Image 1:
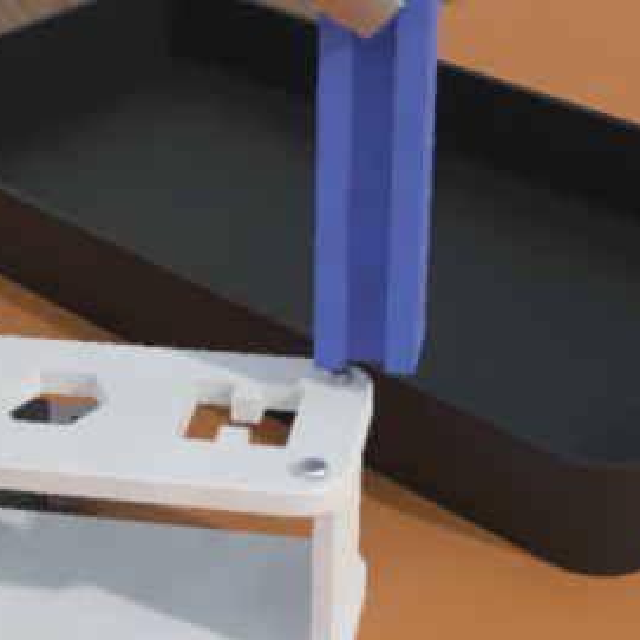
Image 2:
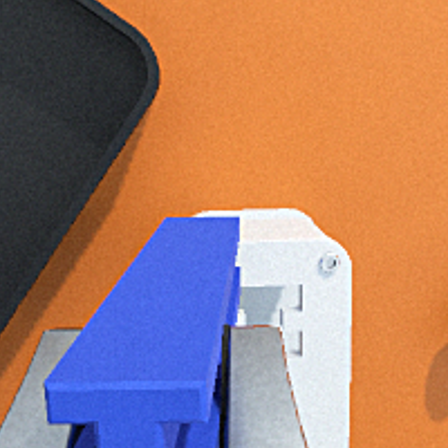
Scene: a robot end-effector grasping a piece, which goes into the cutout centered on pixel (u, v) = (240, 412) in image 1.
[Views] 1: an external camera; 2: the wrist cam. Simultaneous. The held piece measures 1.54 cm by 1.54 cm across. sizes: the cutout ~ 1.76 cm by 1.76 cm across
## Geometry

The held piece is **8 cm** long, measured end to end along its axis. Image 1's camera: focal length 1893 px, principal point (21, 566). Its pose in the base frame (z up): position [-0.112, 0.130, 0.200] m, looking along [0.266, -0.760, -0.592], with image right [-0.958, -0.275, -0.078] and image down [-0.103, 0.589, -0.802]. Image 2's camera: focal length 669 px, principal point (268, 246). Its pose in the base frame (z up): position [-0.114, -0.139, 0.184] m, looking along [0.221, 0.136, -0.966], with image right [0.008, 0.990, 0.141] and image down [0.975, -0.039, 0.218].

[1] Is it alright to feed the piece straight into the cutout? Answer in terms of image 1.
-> Not yet. Swing the piece's tail end 8° nearer to the camera, pivoting on its leading end. Move the piece 20.1 mm to the left and 10.4 mm nearer to the camera. Then guide it straight in.
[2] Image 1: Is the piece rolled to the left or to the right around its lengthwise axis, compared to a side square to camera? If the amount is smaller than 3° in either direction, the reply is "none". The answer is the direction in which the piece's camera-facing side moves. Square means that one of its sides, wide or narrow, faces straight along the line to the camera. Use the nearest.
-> left
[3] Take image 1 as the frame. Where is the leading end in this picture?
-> (369, 355)
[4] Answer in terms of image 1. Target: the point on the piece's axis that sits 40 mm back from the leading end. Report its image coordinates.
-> (377, 103)
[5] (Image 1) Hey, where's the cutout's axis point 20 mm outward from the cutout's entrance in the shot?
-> (238, 299)
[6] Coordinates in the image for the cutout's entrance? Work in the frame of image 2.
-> (264, 323)
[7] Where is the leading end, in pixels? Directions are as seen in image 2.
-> (204, 251)
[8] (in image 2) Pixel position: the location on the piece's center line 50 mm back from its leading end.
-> (171, 340)
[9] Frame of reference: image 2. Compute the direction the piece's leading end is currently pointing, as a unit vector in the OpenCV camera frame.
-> [0.00, -0.24, 0.97]
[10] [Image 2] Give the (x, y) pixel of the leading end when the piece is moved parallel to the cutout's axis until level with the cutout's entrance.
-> (203, 247)
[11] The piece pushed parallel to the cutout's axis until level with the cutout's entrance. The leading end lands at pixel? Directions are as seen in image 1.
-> (368, 377)
